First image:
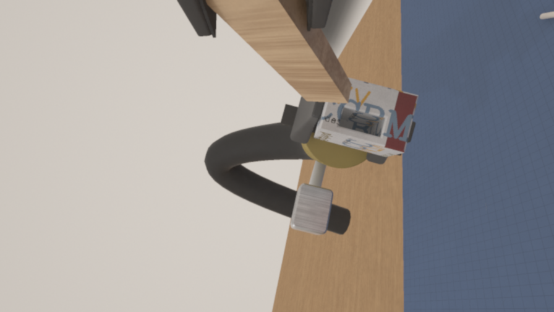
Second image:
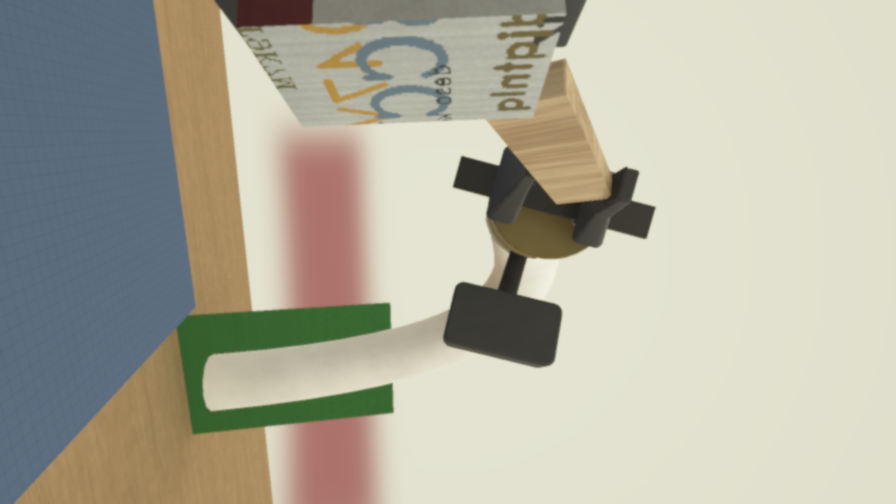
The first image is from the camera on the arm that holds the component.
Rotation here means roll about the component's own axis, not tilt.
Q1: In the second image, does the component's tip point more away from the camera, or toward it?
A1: toward
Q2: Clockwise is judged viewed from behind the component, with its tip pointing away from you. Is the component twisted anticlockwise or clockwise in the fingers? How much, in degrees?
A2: 16.2° clockwise
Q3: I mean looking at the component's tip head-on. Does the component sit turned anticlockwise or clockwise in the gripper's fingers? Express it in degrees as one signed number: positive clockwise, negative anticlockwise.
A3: -16.2
